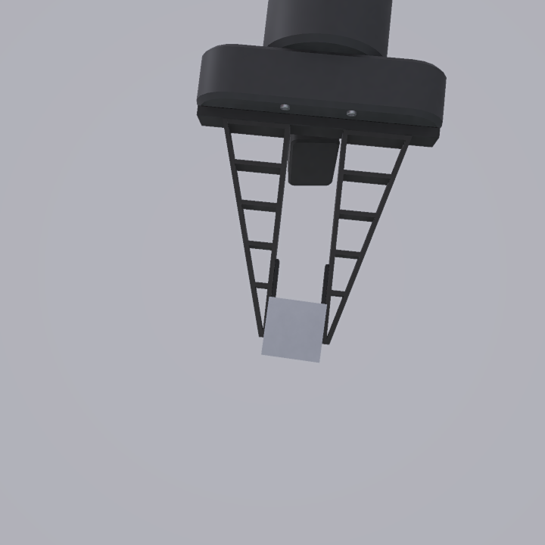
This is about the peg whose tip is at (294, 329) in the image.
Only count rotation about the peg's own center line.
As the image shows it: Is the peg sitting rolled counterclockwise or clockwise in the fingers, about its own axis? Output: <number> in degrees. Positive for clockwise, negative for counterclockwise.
2
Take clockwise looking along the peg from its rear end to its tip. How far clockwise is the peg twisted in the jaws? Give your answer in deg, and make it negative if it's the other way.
-2
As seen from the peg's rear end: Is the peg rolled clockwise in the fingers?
no
